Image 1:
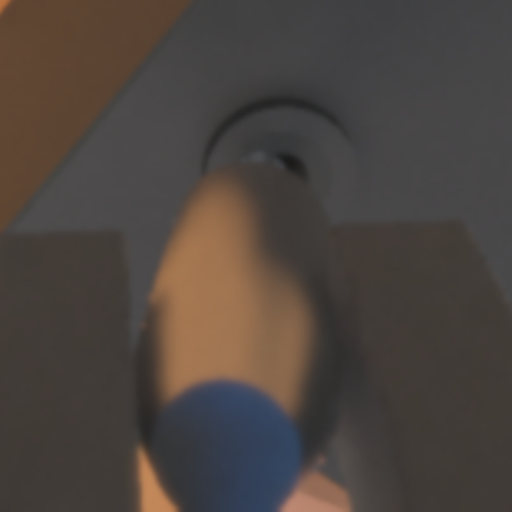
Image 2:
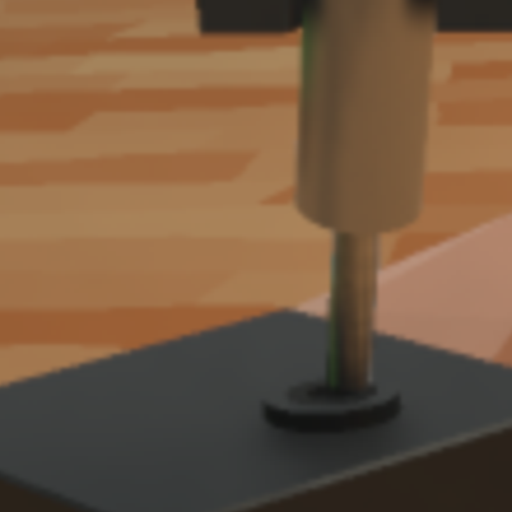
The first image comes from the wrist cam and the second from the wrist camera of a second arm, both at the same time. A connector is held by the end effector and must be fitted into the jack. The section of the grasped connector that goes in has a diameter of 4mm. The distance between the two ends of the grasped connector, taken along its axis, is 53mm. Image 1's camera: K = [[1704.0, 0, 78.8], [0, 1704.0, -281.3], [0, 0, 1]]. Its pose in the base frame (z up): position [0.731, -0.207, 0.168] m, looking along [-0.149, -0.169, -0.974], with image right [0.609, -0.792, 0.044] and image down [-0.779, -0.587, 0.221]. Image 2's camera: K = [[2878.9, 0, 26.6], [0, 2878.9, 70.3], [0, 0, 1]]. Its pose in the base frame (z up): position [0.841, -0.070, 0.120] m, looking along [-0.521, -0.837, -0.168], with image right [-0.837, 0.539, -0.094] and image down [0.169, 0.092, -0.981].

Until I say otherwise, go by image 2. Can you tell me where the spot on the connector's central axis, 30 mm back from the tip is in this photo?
(365, 74)
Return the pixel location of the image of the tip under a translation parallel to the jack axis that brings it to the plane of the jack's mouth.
(348, 394)
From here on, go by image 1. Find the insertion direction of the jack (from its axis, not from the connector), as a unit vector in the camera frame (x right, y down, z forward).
[-0.04, -0.22, 0.97]
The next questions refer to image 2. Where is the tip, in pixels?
(348, 384)
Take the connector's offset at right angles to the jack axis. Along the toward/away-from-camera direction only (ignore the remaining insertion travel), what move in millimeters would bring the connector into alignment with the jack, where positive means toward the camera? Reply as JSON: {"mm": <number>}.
{"mm": -1.1}
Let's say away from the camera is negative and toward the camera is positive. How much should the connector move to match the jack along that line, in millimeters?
-1.1 mm
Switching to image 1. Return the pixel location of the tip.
(261, 176)
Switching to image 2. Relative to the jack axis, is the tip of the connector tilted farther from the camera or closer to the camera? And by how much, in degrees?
Farther, 16°
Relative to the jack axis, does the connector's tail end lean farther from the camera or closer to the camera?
Closer
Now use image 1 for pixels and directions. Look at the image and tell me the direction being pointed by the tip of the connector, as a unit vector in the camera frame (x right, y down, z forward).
[0.14, 0.02, 0.99]
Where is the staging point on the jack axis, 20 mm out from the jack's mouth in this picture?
(329, 324)
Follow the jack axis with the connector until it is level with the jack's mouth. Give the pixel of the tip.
(259, 170)
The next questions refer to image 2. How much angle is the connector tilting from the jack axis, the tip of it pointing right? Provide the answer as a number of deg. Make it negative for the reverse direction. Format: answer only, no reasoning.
-6
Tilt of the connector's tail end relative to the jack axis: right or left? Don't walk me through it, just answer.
Right
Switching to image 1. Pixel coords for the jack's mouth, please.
(281, 178)
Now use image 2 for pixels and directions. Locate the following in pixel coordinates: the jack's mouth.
(330, 392)
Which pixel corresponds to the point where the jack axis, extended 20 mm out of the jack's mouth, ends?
(313, 168)
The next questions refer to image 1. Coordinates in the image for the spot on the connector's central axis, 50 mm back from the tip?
(228, 428)
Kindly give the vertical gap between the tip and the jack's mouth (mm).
0.9 mm
